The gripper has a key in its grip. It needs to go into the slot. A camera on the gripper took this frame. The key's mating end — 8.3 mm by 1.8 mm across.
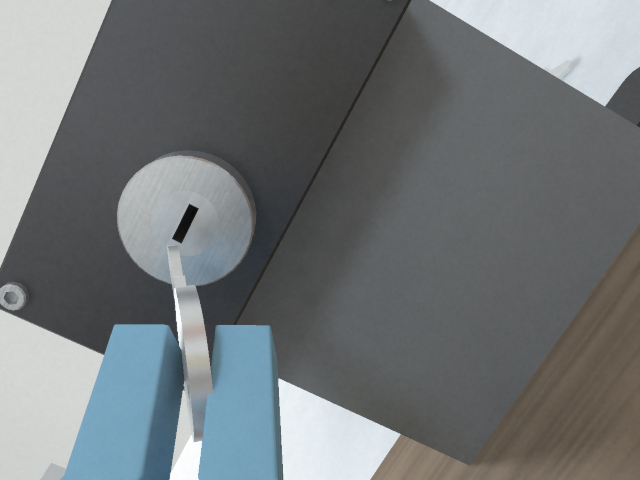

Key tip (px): x=172, y=250
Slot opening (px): x=185, y=223
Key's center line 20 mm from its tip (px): x=182, y=302
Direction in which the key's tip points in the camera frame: [-0.30, -0.43, 0.85]
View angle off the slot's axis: 18°
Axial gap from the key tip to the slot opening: 9.2 mm
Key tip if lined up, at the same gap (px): x=176, y=235
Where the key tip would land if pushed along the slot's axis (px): x=181, y=237
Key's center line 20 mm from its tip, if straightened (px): x=147, y=286
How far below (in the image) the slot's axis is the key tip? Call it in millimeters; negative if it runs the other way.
3.0
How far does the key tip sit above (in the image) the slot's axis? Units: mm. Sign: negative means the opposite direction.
-3.0
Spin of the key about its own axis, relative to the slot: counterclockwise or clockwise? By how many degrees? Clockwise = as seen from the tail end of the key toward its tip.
29° counterclockwise
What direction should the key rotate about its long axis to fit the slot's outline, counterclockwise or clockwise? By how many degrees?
29° clockwise
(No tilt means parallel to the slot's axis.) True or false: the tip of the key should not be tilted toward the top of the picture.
True
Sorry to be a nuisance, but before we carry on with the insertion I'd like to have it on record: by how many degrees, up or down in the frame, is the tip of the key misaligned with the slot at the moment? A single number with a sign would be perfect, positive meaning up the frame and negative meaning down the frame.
+10°
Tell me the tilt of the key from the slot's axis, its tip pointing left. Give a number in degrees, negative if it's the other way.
15
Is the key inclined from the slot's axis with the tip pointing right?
No
